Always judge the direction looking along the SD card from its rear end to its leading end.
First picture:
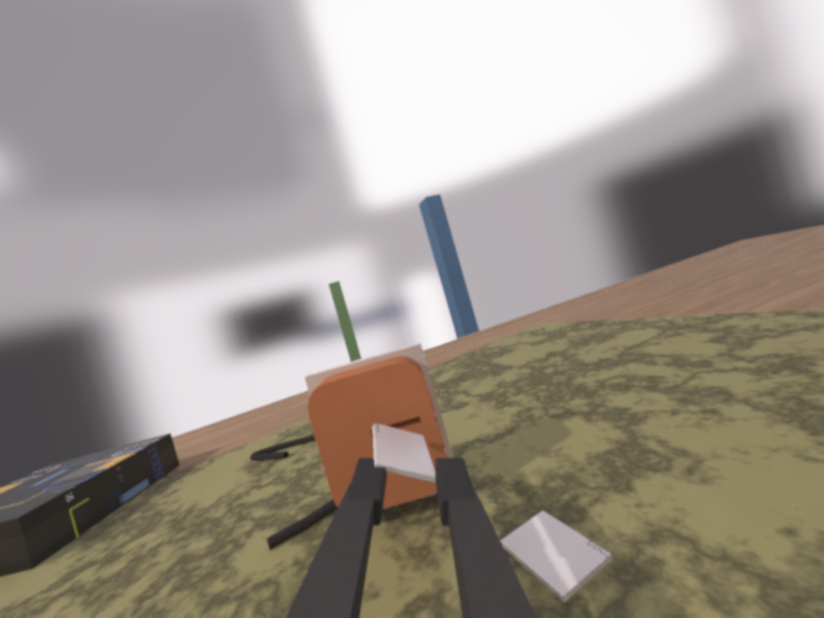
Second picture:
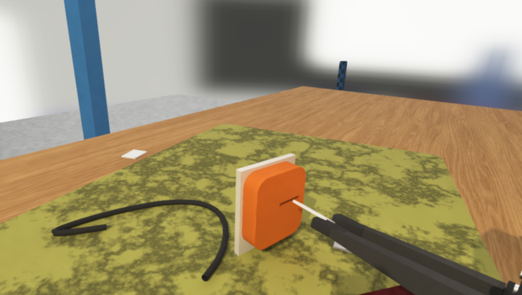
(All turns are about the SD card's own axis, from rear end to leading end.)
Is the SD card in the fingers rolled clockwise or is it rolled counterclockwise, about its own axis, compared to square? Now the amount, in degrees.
clockwise, 19°
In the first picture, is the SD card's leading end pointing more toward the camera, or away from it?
away
